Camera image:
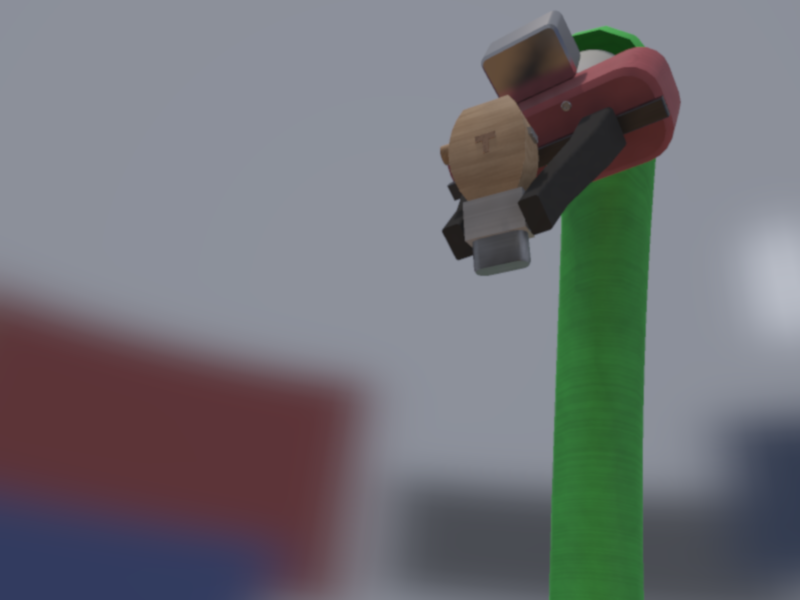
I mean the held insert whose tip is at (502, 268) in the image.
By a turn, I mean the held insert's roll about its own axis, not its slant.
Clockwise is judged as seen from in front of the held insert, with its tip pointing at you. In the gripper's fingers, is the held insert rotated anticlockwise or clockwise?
clockwise

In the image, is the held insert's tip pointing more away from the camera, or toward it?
toward
